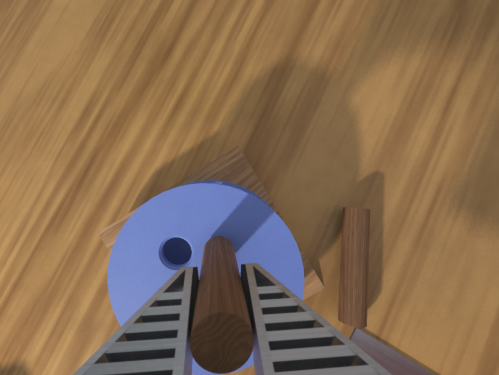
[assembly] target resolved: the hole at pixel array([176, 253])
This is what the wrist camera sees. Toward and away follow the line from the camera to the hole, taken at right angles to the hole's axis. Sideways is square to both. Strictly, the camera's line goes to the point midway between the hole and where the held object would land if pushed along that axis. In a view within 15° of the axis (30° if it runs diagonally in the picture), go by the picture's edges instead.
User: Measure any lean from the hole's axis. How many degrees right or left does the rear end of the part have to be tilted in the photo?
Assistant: 4° left.
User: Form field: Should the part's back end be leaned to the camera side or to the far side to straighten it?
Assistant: The back end should be leaned 2° to the far side.
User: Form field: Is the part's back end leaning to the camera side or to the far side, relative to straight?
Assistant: The back end leans 2° to the camera side.
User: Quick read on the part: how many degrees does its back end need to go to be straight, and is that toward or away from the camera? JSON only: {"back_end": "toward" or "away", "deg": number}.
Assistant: {"back_end": "away", "deg": 2}
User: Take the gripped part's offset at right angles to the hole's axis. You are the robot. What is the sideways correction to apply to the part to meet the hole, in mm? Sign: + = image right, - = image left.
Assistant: -16.5 mm
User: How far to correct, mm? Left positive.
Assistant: 16.5 mm
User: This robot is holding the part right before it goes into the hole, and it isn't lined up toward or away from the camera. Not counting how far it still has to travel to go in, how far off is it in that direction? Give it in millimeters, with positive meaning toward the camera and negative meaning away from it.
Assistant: +9.1 mm
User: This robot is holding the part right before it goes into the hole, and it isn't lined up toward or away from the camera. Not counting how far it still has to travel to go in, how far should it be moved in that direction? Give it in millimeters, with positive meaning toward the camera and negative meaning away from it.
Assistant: -9.1 mm
